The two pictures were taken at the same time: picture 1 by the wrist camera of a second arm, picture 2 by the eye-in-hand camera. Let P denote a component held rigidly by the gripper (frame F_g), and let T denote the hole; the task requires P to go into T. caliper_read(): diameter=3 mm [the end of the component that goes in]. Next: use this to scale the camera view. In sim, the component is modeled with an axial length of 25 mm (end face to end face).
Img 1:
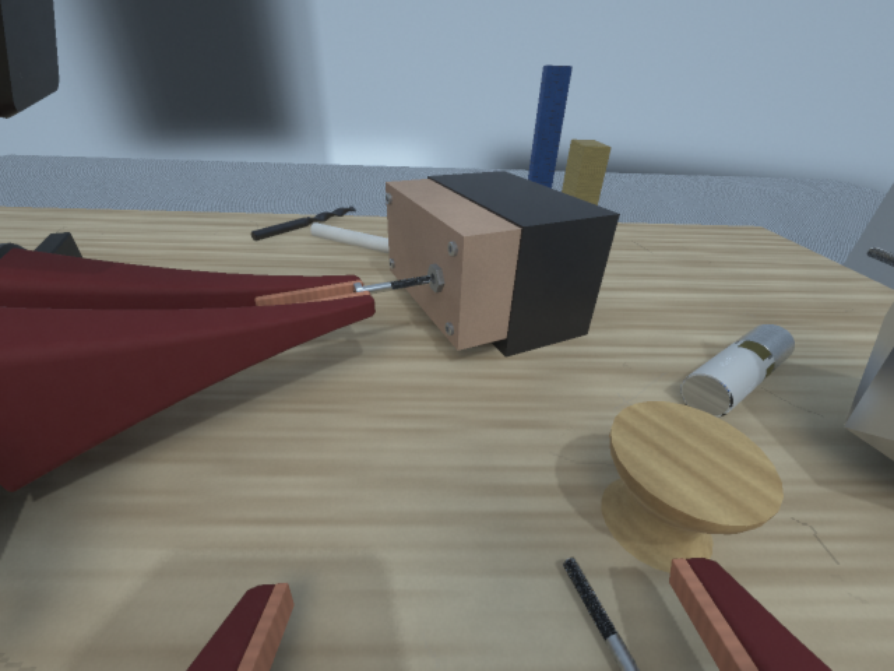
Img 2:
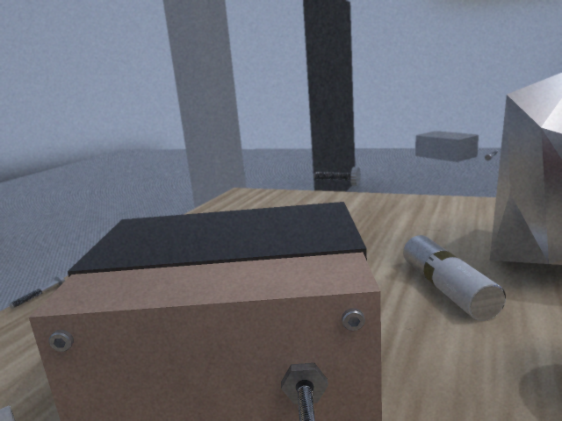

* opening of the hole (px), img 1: (432, 278)
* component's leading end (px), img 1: (429, 279)
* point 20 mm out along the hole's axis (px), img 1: (374, 288)
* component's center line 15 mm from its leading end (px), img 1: (386, 286)
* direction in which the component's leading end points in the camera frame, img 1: [0.90, -0.22, 0.38]
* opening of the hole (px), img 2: (304, 387)
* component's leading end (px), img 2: (304, 391)
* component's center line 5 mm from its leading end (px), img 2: (306, 409)
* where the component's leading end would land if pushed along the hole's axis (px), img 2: (304, 387)
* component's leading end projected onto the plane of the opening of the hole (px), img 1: (432, 278)
